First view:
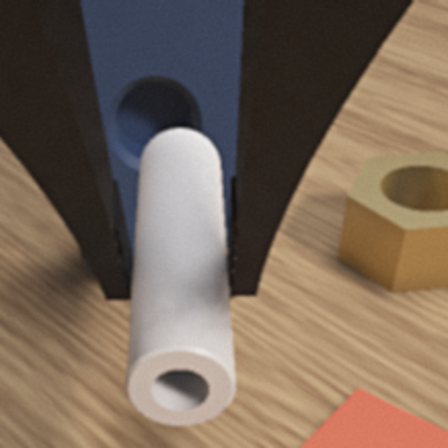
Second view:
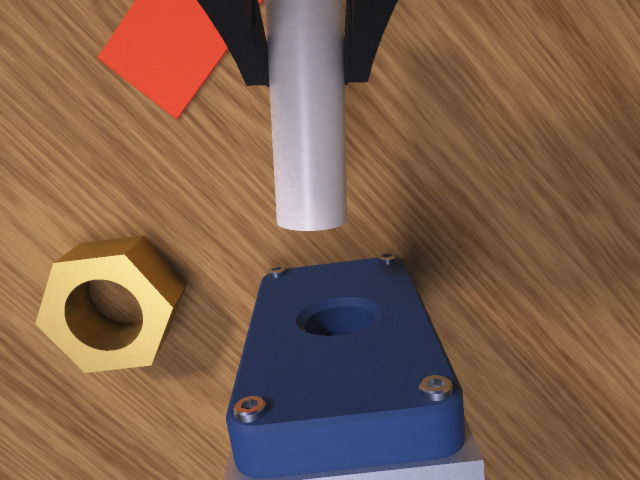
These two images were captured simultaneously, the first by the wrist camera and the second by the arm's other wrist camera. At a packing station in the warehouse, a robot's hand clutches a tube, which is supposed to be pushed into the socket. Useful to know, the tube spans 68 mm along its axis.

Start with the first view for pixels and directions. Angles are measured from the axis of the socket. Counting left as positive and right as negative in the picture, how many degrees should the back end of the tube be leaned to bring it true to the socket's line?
-6°
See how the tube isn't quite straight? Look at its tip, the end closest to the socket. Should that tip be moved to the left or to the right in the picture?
Left
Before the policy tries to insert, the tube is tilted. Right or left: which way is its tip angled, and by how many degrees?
Right, 6 degrees
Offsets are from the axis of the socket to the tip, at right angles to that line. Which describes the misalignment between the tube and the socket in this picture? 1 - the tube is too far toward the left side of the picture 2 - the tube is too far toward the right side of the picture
2
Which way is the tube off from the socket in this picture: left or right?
right
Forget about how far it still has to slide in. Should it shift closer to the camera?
No
